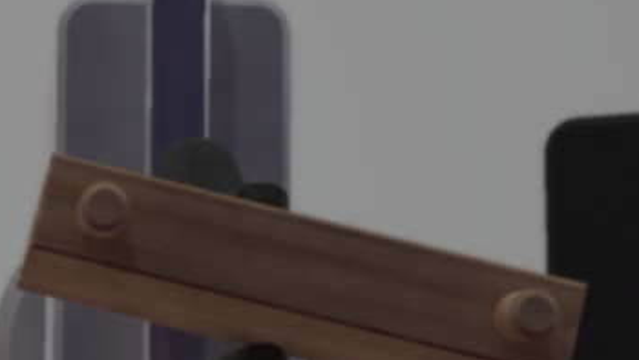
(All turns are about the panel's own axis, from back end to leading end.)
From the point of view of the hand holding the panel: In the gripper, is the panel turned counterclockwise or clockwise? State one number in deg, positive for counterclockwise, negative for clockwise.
13
